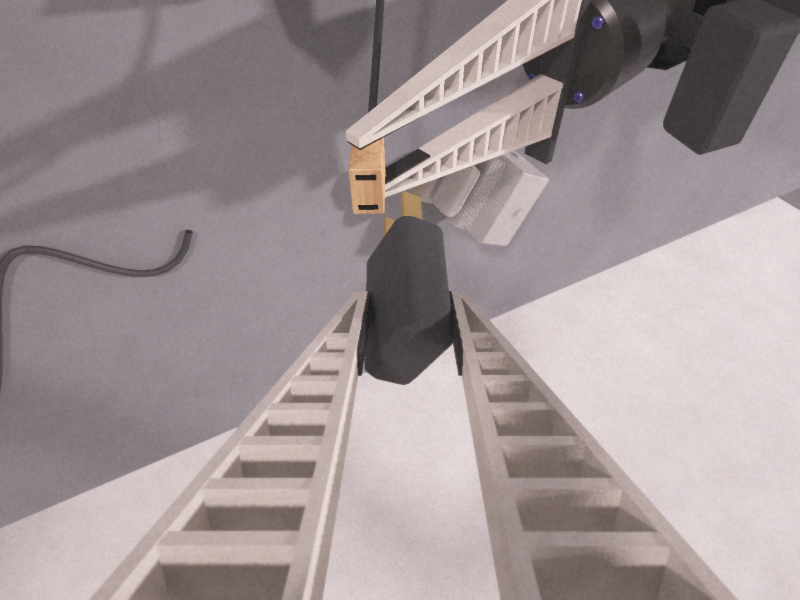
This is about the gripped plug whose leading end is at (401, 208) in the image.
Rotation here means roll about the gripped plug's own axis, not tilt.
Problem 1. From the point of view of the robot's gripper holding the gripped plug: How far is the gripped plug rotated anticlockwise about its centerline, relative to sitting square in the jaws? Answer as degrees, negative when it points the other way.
-28
